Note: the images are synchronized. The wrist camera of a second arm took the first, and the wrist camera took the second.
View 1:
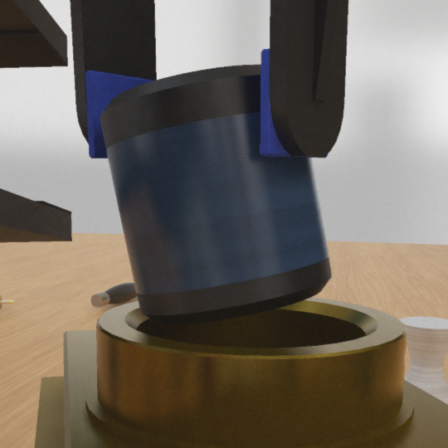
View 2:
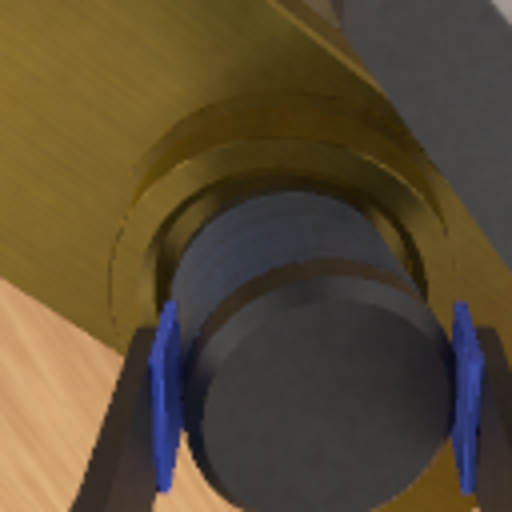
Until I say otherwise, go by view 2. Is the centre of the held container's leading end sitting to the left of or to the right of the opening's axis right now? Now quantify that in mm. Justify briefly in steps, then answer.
Leading end at [281, 285], opening at [283, 299]
Gap along the axis ≈ 3.1 mm
Pushed straight in, it lands at [282, 275]
Its miss has a component of 2.5 px to the left
Scale that way ≈ 6.56 px/mm
Offset = 2.5 / 6.56 = 0.4 mm
Final answer: left, 0.4 mm
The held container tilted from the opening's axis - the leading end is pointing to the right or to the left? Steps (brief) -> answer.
Leading end at [281, 285]
30 mm back along its center line: [319, 389]
If it were straight, that would be at [273, 411]
The difference has a component of 44.3 px to the right
At about 8.27 px/mm, that's 44.3 / 8.27 = 5.4 mm
Its back end leans asin(5.4 / 30) = 10° that way, so its leading end points to the left
Final answer: left
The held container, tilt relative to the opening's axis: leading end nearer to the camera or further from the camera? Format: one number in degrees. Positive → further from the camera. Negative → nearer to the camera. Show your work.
Leading end at [281, 285]
30 mm back along its center line: [319, 389]
If it were straight, that would be at [273, 411]
The difference has a component of 21.4 px nearer to the camera
At about 6.85 px/mm, that's 21.4 / 6.85 = 3.1 mm
Its back end leans asin(3.1 / 30) = 6° that way, so its leading end points further from the camera
Final answer: 6
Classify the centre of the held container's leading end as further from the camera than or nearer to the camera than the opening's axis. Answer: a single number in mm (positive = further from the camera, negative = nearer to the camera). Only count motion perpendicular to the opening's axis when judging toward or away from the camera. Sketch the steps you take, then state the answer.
View 2: leading end at [281, 285], opening at [283, 299]
View 1: leading end at [238, 303], opening at [251, 317]
Let g be the gap along the axis, d the offset away from view 2's camera, and s the offset to the right in view 2
s ≈ -0.4 mm
In view 2 it looks -2.0 mm out along the axis: 0.51 g + 0.86 d = -2.0
In view 1 it looks 2.4 mm out along the axis: 0.98 g + 0.16 d + 0.12 s = 2.4
Solving: g = 3.2 mm, d = -4.2 mm
Final answer: -4.2
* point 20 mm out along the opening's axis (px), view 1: [253, 203]
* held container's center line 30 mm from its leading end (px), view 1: [204, 126]
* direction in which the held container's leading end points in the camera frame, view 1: [0.18, 0.97, 0.14]
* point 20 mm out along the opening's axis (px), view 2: [278, 376]
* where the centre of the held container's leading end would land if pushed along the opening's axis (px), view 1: [237, 321]
